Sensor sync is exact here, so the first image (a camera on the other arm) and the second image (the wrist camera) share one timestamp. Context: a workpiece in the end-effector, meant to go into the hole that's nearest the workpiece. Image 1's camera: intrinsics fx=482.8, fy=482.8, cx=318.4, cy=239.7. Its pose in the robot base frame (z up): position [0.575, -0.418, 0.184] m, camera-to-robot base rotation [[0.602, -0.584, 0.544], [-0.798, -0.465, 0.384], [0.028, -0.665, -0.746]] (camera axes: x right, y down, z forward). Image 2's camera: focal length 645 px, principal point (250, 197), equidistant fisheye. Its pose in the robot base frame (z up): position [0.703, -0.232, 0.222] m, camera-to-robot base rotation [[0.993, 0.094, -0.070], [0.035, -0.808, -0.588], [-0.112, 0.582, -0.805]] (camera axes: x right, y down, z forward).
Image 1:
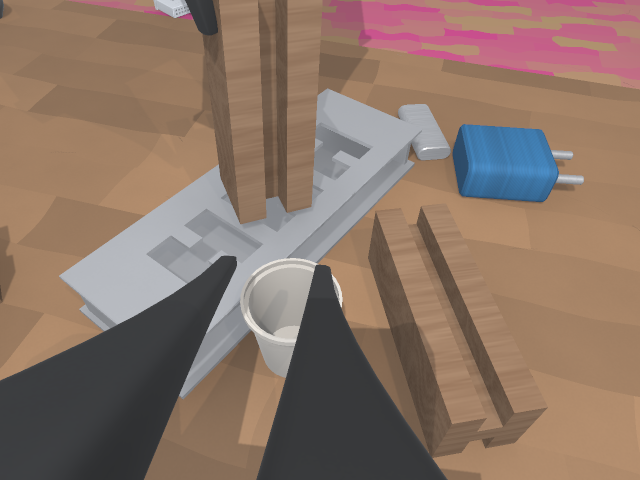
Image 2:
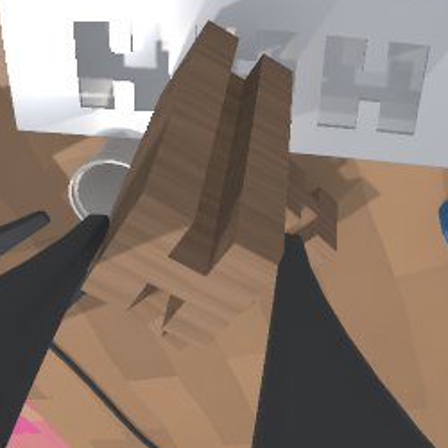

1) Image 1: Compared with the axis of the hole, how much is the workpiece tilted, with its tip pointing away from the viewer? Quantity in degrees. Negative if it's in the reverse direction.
-1

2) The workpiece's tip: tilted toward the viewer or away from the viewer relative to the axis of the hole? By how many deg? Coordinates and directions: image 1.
1° toward

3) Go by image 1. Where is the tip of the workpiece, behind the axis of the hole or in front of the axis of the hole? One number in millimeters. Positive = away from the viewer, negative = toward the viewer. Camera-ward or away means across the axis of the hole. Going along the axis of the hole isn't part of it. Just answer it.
-4

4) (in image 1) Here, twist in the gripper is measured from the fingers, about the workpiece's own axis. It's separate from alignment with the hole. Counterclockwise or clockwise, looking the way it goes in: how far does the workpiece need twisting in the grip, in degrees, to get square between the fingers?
counterclockwise, 30 degrees

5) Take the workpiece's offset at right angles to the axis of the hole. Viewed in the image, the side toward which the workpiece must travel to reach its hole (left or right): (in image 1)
Right

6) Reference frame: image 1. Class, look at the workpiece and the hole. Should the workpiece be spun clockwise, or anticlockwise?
anticlockwise

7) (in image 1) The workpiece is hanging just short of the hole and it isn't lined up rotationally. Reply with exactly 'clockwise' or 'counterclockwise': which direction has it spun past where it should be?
clockwise
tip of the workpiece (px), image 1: (264, 192)
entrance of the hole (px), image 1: (272, 194)
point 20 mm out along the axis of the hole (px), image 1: (270, 156)
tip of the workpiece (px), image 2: (225, 82)
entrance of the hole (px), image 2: (244, 75)
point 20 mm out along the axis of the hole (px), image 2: (236, 105)
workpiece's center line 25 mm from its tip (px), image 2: (214, 124)
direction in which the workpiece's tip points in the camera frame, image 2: [0.08, -0.59, 0.81]
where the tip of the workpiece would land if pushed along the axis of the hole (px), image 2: (227, 75)
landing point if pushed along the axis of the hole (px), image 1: (265, 201)
